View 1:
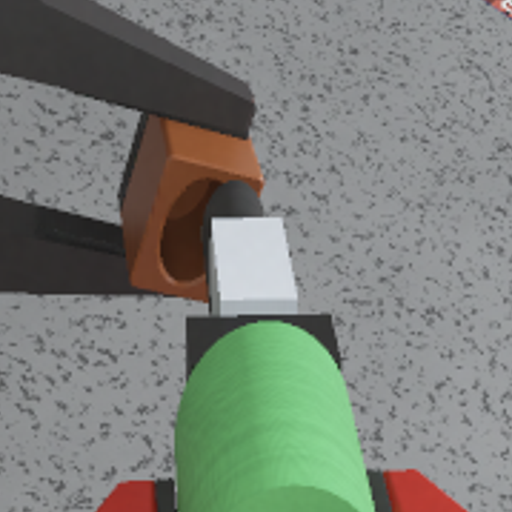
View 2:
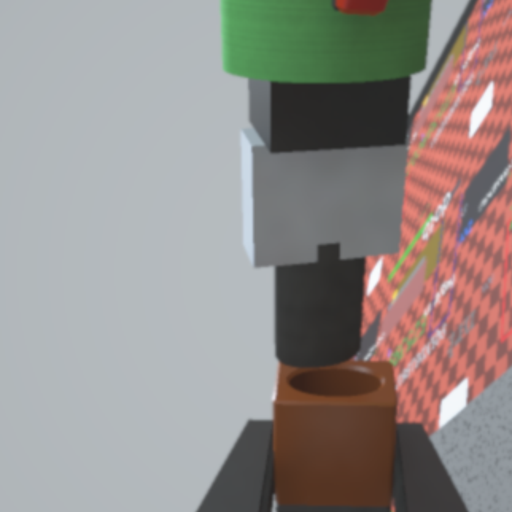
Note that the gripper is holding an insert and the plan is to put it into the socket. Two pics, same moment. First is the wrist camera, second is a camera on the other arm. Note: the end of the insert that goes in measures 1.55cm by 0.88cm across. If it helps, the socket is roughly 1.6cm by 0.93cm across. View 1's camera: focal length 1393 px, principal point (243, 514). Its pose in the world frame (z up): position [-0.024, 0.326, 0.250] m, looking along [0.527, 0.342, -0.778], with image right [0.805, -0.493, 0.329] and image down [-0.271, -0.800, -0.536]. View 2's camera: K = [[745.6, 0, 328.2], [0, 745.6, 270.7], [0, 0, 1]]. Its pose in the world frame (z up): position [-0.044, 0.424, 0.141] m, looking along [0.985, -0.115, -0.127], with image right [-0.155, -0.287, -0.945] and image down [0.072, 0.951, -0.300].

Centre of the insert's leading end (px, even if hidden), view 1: (233, 230)
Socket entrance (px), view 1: (196, 234)
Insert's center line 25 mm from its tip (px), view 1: (246, 323)
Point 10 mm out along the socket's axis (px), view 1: (204, 268)
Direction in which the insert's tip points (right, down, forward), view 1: [-0.07, -0.62, 0.78]
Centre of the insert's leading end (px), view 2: (318, 353)
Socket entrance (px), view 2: (335, 379)
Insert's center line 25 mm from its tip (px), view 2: (321, 223)
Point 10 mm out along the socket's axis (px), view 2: (336, 328)
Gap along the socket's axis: 2.7 mm
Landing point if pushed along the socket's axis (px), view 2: (318, 366)
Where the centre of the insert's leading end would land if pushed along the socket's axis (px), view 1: (231, 221)

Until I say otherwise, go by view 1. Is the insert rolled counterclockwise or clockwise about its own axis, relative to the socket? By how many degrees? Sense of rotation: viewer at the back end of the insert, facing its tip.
17 deg counterclockwise

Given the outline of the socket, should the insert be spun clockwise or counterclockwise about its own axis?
Clockwise

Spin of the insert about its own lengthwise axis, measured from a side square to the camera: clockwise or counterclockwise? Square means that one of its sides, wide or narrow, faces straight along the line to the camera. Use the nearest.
Clockwise

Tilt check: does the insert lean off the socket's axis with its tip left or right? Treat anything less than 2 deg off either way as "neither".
Right

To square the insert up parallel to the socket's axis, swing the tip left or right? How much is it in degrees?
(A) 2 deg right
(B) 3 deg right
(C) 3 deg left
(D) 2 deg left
C

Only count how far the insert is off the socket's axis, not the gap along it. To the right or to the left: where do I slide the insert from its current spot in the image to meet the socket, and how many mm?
To the left, 5.2 mm

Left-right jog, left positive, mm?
5.2 mm

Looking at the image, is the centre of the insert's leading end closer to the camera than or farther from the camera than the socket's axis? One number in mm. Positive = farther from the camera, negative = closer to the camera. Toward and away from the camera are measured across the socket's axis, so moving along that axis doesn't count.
-0.6

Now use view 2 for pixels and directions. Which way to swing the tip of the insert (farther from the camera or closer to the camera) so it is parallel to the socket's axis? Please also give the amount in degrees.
3 deg closer

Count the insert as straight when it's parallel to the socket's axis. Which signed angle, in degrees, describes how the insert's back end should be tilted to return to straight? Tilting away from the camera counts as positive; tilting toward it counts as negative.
+3°
